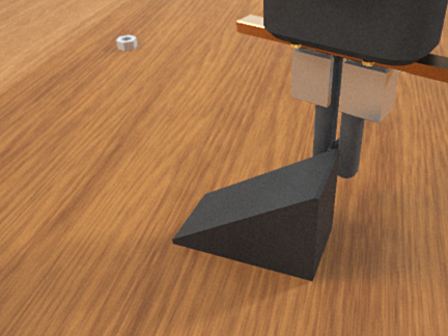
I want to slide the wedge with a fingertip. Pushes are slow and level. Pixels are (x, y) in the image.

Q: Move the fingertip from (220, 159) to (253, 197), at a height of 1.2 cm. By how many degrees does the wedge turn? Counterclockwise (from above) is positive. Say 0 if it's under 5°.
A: 13
